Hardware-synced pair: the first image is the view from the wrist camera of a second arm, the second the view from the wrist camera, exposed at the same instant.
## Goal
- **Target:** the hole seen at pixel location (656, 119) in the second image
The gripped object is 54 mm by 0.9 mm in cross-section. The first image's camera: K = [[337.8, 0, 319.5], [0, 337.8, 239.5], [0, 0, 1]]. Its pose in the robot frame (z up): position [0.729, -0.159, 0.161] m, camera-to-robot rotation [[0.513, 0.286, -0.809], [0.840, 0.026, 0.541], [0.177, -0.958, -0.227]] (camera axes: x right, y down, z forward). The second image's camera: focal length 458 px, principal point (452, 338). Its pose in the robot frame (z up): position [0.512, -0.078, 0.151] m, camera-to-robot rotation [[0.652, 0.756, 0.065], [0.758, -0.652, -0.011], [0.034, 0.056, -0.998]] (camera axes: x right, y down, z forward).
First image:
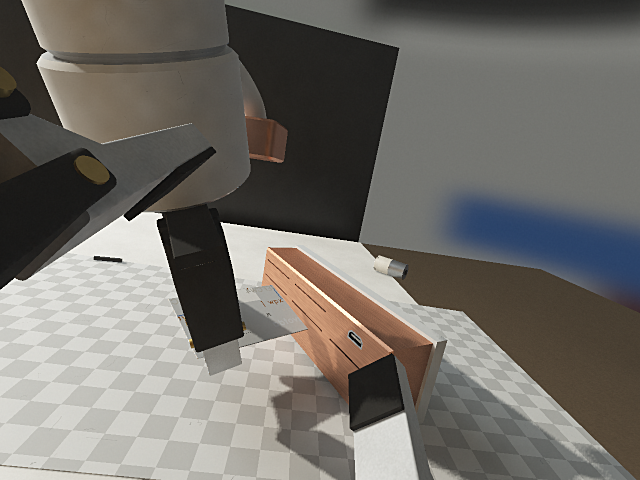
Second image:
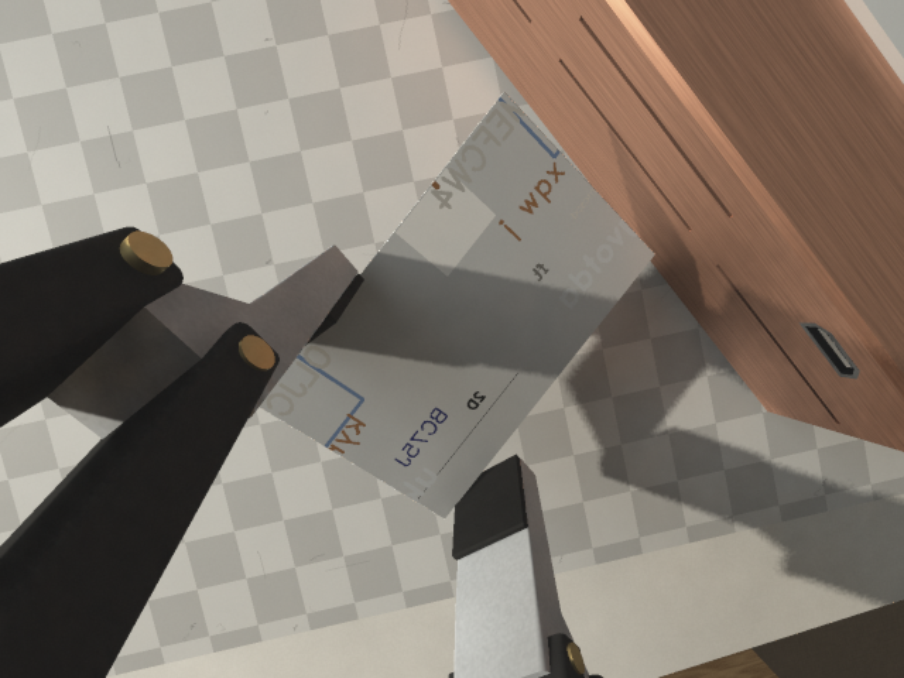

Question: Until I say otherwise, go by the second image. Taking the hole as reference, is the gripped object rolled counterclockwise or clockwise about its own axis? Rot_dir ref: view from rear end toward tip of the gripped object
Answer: Clockwise
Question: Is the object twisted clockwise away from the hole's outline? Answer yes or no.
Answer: Yes
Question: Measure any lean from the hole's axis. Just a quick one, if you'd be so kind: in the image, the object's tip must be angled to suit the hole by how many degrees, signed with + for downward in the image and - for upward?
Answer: +12°
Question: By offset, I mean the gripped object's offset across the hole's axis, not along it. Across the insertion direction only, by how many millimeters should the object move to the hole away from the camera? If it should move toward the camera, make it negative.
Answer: -6.9 mm
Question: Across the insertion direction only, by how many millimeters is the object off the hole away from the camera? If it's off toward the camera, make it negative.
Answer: +6.9 mm
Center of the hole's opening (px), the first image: (309, 296)
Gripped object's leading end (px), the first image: (288, 305)
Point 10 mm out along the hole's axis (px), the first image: (298, 297)
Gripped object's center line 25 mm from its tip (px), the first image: (262, 310)
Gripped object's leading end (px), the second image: (585, 179)
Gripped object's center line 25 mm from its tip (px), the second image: (518, 263)
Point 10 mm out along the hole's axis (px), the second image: (621, 148)
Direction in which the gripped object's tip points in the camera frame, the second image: [0.62, -0.78, -0.01]
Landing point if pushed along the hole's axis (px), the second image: (642, 132)
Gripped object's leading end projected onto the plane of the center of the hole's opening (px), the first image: (307, 304)
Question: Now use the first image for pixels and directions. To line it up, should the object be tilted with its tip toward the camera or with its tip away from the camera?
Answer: Tilt it 11° with its tip toward the camera.
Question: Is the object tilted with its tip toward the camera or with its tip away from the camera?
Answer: It's tilted 11° with its tip away from the camera.
